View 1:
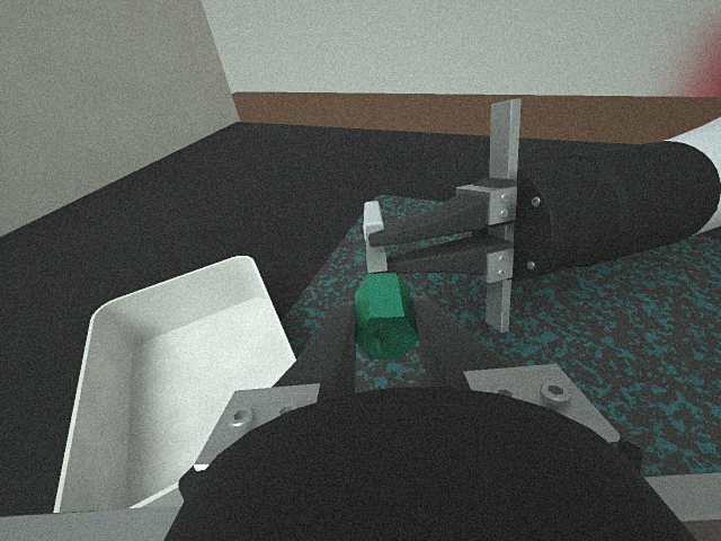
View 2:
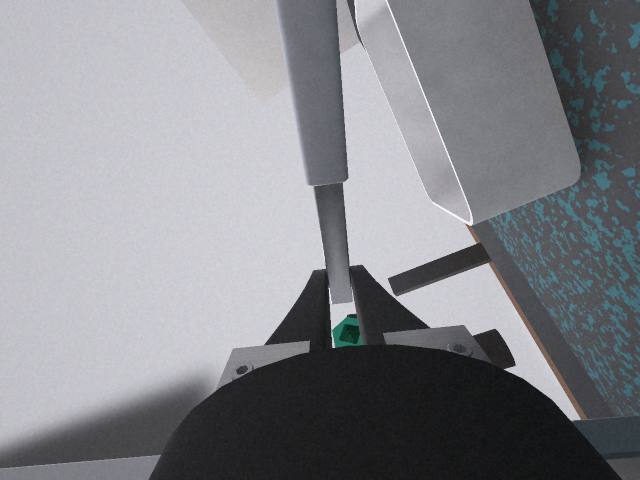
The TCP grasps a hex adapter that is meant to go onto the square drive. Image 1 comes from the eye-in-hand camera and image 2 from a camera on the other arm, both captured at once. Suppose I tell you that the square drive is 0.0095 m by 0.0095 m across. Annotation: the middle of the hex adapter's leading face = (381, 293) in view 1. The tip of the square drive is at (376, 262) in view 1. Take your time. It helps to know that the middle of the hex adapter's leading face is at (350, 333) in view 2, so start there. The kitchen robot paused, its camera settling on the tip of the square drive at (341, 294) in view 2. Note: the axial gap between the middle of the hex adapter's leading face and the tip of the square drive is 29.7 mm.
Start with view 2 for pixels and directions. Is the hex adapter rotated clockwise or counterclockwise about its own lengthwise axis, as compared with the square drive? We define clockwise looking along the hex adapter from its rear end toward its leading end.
Counterclockwise

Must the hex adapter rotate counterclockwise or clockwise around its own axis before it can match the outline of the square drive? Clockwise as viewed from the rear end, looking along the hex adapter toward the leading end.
Clockwise

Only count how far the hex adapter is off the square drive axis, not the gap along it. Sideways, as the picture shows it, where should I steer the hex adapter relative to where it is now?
Further left

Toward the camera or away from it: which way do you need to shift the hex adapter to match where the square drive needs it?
Away

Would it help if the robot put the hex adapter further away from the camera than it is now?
Yes

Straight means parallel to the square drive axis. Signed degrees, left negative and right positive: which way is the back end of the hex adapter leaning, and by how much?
+11°
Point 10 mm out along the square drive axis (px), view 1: (377, 269)
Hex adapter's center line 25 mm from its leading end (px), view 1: (386, 336)
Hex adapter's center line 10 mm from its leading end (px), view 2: (355, 343)
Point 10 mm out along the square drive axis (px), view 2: (342, 308)
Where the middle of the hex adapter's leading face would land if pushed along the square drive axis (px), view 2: (346, 296)
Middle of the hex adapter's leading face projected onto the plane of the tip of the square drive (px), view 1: (379, 267)
